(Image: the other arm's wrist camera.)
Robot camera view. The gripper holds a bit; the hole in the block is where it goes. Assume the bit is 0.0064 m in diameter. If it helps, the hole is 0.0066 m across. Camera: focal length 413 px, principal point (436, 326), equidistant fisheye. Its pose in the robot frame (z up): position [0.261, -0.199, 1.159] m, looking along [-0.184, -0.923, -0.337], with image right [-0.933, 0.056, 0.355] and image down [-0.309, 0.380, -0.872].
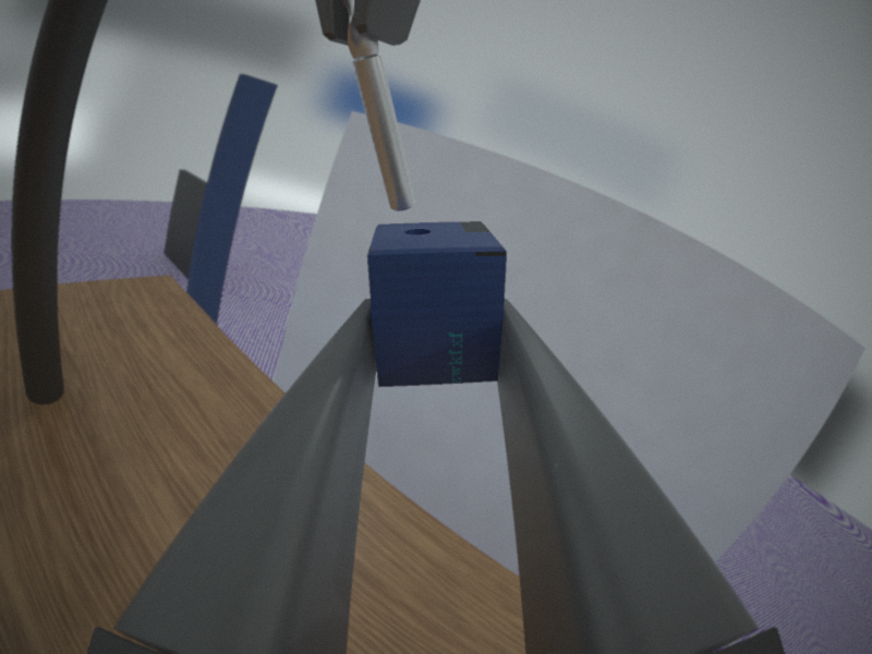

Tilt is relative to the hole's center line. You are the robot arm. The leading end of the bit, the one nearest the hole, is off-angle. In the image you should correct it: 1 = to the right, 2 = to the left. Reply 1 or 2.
2
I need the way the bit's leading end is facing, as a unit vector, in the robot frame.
[-0.52, -0.30, -0.80]
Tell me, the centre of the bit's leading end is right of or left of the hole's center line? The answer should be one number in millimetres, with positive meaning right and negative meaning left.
-3
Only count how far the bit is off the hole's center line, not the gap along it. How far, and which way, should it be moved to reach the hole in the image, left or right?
3 mm right
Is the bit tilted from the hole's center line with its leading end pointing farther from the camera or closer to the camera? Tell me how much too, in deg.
farther, 14°
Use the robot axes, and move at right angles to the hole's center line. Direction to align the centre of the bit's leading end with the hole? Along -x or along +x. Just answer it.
-x
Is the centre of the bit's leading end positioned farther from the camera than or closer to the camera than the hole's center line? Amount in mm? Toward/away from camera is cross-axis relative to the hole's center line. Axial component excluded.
farther, 1 mm
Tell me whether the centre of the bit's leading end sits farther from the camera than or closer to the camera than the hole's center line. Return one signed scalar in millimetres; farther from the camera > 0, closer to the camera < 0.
1
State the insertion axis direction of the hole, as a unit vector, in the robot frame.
[-0.37, -0.07, -0.93]
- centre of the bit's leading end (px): (403, 206)
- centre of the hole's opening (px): (417, 231)
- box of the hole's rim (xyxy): [404, 228, 431, 234]
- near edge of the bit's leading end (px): (403, 210)
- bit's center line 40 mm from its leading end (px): (363, 46)
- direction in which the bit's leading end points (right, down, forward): [0.18, 0.74, 0.65]
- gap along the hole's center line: 6 mm
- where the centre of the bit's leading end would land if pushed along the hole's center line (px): (404, 231)
